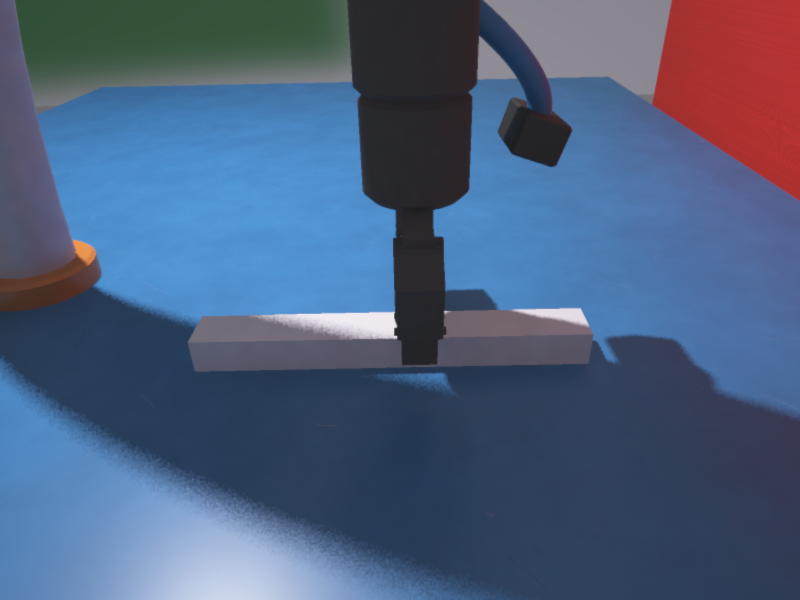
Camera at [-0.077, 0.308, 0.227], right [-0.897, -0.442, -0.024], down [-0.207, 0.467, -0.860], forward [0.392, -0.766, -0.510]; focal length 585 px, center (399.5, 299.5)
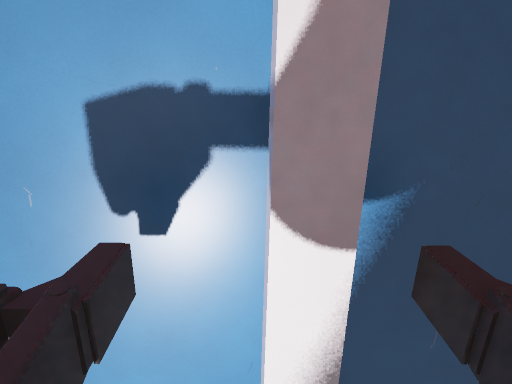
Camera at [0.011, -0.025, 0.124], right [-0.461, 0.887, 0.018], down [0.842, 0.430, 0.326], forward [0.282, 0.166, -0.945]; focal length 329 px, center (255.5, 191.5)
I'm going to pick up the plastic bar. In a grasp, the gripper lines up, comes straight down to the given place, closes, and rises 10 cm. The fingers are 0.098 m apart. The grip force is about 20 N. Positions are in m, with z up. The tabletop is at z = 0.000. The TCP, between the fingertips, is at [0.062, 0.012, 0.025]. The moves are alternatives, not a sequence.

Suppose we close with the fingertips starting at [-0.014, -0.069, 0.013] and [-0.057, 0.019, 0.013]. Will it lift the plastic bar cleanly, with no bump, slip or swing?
Yes.

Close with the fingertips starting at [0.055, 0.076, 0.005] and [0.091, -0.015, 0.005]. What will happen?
It's held firmly, and lifts cleanly.

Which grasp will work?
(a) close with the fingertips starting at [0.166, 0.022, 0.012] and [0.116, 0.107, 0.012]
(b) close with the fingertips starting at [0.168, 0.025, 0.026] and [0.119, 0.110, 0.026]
(a)

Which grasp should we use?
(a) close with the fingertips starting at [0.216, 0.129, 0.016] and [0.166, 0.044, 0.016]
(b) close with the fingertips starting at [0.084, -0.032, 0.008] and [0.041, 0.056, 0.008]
(b)

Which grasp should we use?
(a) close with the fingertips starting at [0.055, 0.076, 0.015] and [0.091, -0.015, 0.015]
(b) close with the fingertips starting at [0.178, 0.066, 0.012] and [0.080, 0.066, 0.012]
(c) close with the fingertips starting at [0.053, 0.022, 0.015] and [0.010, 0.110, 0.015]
(a)

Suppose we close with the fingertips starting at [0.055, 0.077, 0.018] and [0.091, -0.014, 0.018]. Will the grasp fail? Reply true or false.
false

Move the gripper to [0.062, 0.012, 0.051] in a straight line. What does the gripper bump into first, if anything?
Nothing
